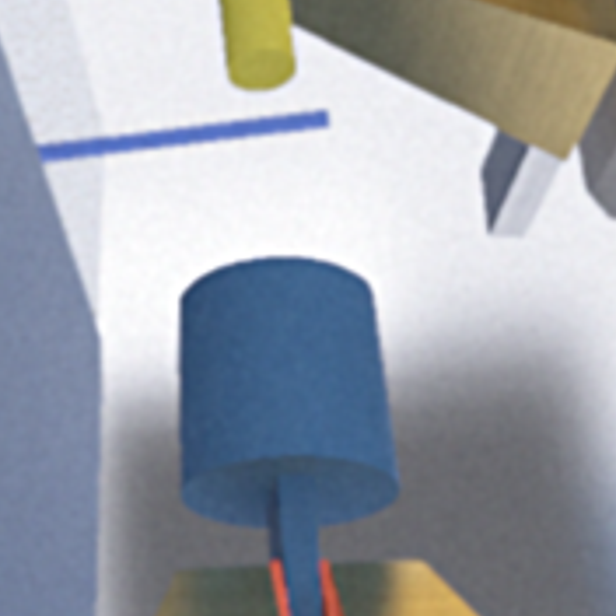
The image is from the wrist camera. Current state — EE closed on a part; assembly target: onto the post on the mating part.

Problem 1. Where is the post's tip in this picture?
[261, 71]

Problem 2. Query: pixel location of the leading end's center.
[274, 300]

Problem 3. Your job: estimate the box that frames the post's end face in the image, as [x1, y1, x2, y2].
[225, 48, 298, 93]

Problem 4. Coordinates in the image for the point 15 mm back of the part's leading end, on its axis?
[287, 461]

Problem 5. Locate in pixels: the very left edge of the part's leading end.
[176, 307]

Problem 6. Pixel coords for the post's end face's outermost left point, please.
[225, 76]

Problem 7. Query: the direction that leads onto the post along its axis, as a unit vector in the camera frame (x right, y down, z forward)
[-0.03, -0.81, 0.59]

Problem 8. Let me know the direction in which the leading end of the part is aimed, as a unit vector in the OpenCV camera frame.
[0.02, -0.81, 0.59]

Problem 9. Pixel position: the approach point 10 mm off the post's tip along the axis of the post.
[272, 151]

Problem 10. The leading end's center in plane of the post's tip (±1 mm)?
No

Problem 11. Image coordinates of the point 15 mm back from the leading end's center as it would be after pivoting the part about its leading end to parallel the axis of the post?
[294, 461]

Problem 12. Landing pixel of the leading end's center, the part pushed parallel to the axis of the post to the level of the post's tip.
[246, 72]

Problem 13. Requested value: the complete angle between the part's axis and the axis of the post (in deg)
2
